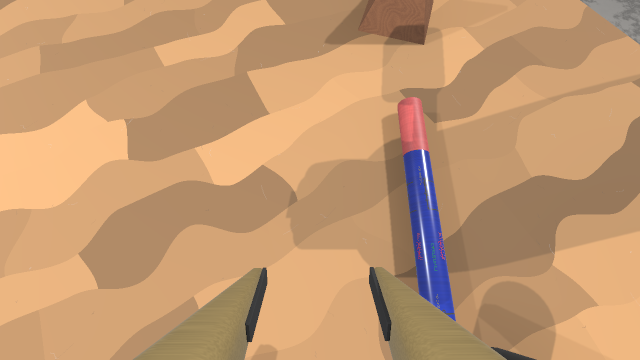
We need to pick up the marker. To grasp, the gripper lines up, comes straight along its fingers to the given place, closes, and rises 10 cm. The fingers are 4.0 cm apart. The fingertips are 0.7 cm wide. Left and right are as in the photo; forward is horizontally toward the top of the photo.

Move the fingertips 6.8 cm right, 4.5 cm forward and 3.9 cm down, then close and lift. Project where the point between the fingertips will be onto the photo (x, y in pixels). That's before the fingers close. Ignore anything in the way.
[433, 199]

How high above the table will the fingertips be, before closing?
1.0 cm

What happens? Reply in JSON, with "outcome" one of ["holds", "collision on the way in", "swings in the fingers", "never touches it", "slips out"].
{"outcome": "holds"}

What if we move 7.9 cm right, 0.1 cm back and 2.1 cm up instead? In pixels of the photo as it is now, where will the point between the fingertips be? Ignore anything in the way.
[563, 273]

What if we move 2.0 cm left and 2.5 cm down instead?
[277, 277]

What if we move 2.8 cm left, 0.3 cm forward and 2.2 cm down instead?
[259, 271]
